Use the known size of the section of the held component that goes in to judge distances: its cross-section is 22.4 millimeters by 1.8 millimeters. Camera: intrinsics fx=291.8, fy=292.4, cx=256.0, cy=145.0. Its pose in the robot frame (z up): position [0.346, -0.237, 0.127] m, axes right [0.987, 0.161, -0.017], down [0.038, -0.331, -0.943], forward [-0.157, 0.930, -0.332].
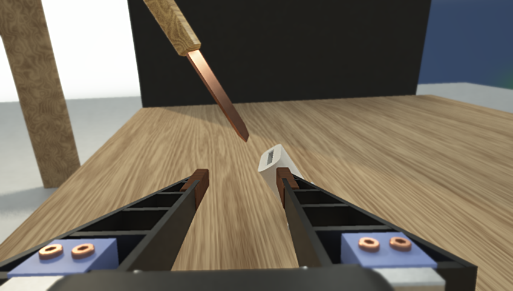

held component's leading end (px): [247, 138]
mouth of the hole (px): [269, 157]
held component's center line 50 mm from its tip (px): [207, 75]
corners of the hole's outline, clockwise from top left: [268, 152], [273, 149], [271, 162], [265, 165]
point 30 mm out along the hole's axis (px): [246, 124]
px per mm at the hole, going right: 1.4
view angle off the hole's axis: 73.8 deg
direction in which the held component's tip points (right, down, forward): [0.52, 0.81, 0.27]
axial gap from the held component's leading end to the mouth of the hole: 22 mm
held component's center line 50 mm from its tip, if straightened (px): [205, 77]
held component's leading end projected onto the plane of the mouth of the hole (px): [265, 164]

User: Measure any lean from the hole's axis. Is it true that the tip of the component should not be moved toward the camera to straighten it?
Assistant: No

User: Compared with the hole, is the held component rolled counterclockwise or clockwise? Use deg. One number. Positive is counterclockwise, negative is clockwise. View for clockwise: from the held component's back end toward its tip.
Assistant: -1.1

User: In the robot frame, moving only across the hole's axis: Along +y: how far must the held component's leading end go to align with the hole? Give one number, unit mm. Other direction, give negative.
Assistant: +9

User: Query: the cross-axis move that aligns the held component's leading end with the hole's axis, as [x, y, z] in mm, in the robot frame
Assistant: [2.1, 9.1, 1.7]

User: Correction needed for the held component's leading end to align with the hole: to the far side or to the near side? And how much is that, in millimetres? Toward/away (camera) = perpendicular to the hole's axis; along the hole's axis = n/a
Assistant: Unclear from this view: probably between 1 mm to the far side and 12 mm to the far side. A closer look or another angle would help.

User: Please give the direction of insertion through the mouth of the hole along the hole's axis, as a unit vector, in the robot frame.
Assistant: [0.54, 0.03, -0.84]

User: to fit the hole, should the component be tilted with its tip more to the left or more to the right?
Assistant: right

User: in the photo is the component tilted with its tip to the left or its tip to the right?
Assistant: left

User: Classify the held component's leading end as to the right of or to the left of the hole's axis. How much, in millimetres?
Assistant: left, 5 mm

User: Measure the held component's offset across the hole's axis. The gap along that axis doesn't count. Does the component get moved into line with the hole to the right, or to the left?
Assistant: right
